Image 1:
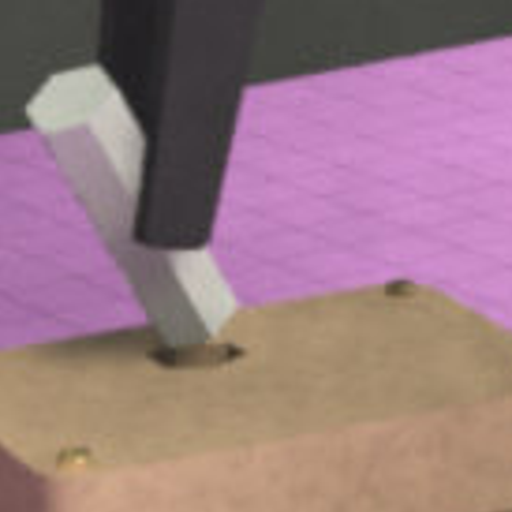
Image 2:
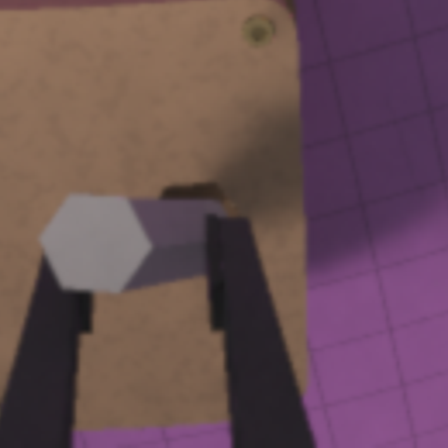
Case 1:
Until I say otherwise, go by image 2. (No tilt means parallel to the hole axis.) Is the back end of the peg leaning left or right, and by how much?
Left, 14°
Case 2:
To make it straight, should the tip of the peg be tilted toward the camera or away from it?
The tip should be tilted 30° toward the camera.
